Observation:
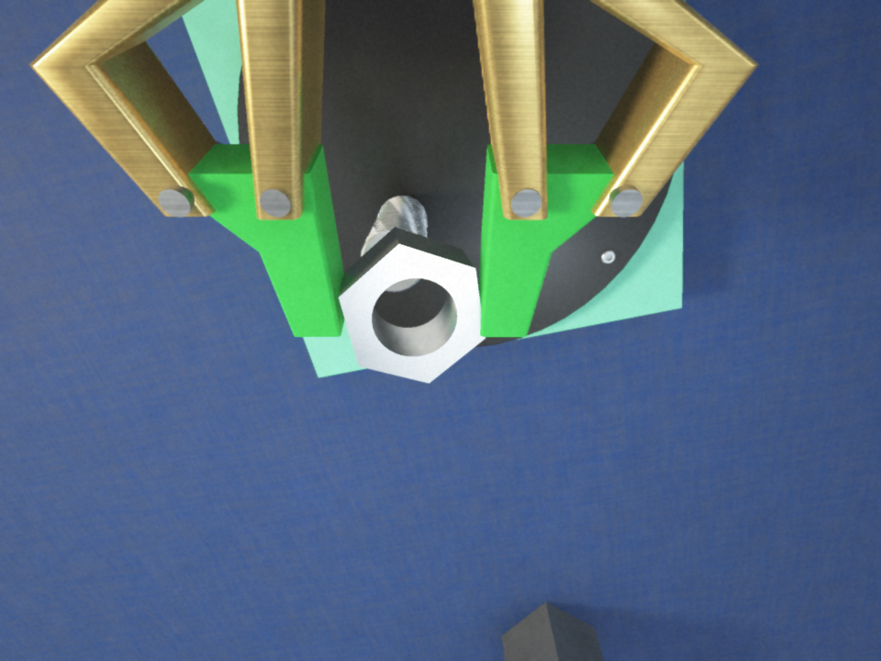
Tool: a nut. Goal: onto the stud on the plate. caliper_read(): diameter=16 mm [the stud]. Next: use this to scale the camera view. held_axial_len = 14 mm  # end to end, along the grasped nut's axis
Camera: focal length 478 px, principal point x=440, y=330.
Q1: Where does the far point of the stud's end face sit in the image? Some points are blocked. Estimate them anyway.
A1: x=387, y=290
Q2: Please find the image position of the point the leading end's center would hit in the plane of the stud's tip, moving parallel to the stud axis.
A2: x=411, y=272
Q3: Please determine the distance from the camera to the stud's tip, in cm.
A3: 11.6 cm
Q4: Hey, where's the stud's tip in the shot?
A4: x=392, y=262
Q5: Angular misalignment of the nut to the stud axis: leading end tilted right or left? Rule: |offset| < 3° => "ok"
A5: left
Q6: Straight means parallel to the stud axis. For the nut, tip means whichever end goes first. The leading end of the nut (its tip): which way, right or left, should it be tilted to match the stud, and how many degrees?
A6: Right, 7°
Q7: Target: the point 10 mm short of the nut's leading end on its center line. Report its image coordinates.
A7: x=413, y=311
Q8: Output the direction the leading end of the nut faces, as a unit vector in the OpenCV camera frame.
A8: [-0.14, -0.43, 0.89]
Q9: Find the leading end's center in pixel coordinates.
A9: x=409, y=293
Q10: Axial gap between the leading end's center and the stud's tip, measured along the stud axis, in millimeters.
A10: 13.7 mm
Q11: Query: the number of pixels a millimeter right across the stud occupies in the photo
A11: 4.2
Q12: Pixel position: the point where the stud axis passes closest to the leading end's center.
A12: x=387, y=282
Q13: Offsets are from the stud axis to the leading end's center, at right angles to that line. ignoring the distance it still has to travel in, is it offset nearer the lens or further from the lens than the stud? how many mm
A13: further from the lens, 1.6 mm
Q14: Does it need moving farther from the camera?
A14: No.
